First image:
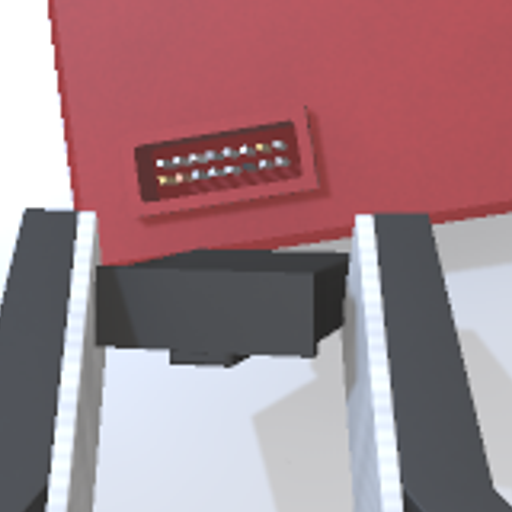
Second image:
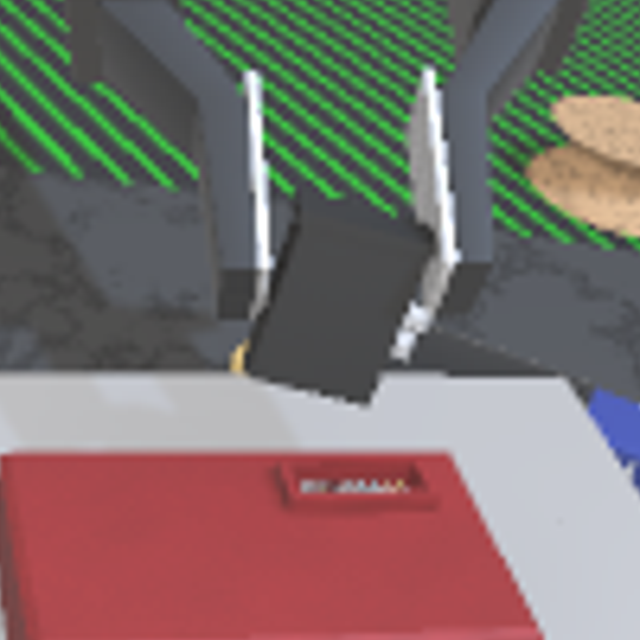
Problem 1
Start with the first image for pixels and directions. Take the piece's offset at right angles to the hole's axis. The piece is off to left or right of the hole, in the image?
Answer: Right
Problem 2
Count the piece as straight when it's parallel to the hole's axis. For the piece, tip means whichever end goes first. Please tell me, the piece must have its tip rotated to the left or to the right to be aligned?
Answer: To the left.
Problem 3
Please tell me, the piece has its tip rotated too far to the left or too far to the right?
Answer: Too far to the right.
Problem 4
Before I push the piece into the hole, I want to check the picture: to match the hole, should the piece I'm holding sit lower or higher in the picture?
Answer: higher
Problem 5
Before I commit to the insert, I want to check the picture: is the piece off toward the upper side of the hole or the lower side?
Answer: It's off toward the lower side in the picture.
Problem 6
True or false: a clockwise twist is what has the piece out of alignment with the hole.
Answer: True
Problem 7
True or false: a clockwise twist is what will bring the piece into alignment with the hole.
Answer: False
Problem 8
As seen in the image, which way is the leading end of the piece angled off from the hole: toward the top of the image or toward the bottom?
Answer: top
